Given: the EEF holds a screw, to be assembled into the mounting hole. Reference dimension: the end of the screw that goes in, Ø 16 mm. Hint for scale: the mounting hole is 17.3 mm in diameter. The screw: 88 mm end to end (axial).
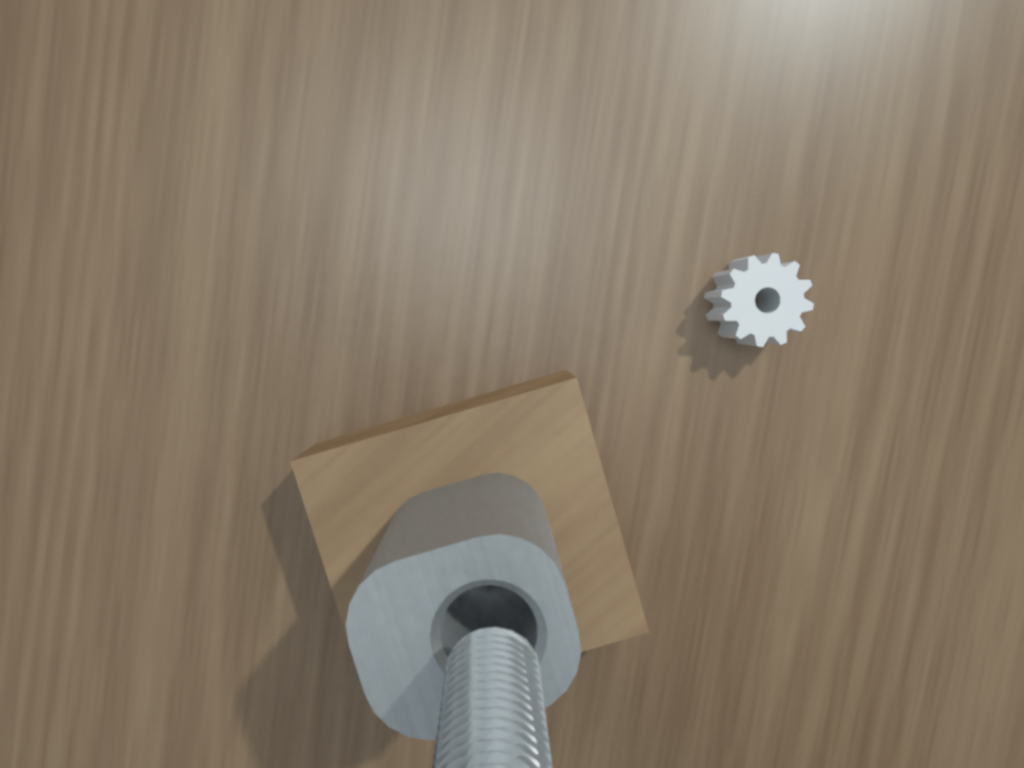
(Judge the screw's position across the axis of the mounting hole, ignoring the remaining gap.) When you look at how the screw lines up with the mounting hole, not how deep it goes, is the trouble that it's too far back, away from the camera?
Yes

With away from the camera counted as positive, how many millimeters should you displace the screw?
-3 mm

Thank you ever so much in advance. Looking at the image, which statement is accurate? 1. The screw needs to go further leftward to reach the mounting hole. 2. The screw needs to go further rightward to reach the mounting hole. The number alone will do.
1
